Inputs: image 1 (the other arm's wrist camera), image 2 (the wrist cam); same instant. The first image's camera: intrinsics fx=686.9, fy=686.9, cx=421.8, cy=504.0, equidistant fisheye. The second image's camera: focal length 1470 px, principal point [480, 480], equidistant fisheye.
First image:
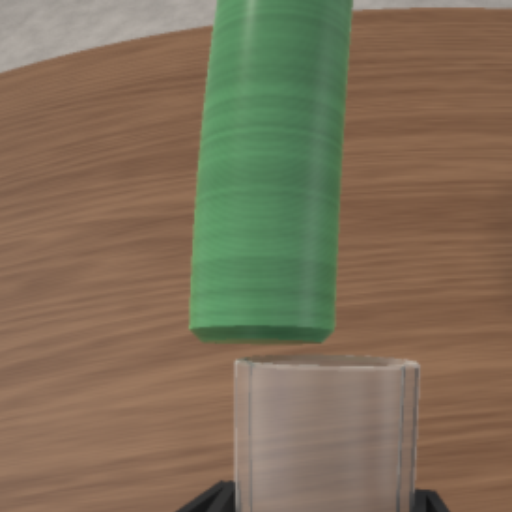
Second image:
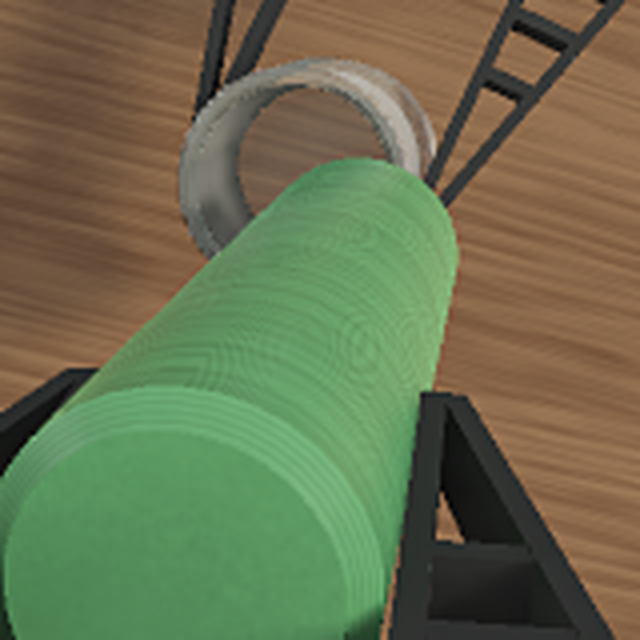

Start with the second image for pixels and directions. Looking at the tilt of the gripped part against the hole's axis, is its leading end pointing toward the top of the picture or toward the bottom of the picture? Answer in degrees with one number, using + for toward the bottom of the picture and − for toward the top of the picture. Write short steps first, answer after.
Leading end at [360, 252]
50 mm back along its center line: [285, 387]
If it were straight, that would be at [301, 331]
The difference has a component of 56.0 px toward the bottom of the picture
At about 14.19 px/mm, that's 56.0 / 14.19 = 3.9 mm
Its tail end leans asin(3.9 / 50) = 4° that way, so its leading end points toward the top of the picture
Answer: -4
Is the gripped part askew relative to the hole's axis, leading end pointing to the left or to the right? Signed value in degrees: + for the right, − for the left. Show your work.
Leading end at [360, 252]
50 mm back along its center line: [285, 387]
If it were straight, that would be at [301, 331]
The difference has a component of 17.3 px to the left
At about 14.29 px/mm, that's 17.3 / 14.29 = 1.2 mm
Its tail end leans asin(1.2 / 50) = 1° that way, so its leading end points to the right
Answer: 1
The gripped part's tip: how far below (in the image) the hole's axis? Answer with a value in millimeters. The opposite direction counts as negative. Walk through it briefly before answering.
Leading end at [360, 252], hole at [291, 182]
Gap along the axis ≈ 2.0 mm
Pushed straight in, it lands at [362, 250]
Its miss has a component of 68.7 px toward the bottom of the picture
Scale that way ≈ 9.59 px/mm
Offset = 68.7 / 9.59 = 7.2 mm
Answer: 7.2
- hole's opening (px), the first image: [327, 359]
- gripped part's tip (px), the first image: [261, 342]
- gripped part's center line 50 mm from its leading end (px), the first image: [283, 13]
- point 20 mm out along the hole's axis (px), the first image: [333, 207]
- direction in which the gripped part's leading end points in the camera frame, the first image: [-0.04, 0.98, 0.19]
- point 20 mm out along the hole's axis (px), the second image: [262, 196]
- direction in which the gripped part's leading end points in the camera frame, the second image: [0.03, -0.34, 0.94]
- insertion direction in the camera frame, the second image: [0.00, -0.26, 0.97]
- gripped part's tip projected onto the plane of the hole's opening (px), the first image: [261, 356]
